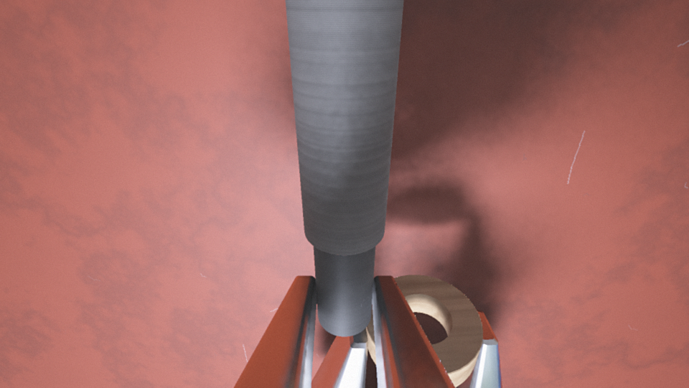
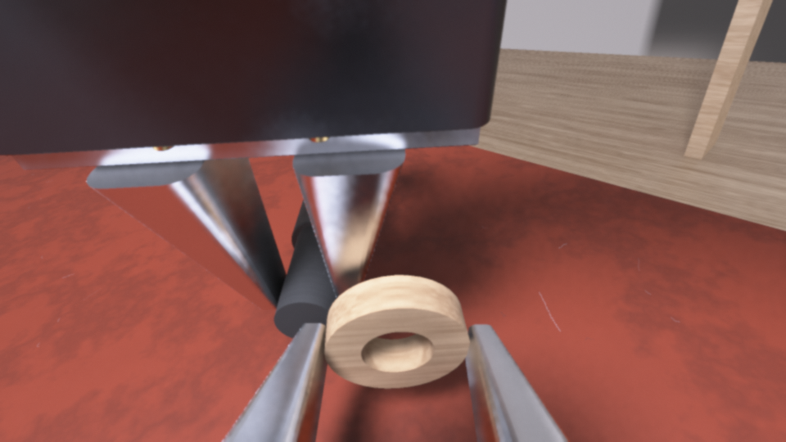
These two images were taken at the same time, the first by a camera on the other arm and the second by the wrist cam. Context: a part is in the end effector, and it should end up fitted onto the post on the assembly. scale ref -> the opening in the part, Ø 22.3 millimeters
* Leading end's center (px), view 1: [422, 317]
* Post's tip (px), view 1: [344, 312]
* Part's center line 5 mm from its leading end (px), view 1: [421, 325]
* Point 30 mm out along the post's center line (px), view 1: [344, 358]
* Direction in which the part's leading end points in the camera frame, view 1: [-0.05, -0.83, -0.56]
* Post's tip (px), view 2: [305, 322]
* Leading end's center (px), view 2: [395, 320]
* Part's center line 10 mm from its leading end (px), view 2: [397, 347]
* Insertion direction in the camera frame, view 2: [-0.02, -0.61, 0.79]
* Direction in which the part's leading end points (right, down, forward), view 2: [-0.07, -0.64, 0.77]
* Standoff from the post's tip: 1.5 mm
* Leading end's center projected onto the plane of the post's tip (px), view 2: [395, 316]
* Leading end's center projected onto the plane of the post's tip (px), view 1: [422, 315]

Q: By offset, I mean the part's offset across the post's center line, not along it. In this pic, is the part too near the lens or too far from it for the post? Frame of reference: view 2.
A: Too near

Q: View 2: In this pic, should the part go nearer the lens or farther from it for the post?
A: Farther

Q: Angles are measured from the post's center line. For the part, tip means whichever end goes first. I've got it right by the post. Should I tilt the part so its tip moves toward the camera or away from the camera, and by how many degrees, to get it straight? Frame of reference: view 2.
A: Tip away from the camera, 2°

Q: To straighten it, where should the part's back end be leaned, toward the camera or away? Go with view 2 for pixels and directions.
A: It should be leaned toward the camera.

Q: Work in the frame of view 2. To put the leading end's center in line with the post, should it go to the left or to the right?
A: Left

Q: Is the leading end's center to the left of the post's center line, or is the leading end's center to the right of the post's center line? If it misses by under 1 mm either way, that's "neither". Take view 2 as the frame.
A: Right

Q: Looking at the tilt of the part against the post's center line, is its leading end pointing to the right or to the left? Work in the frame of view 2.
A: Left
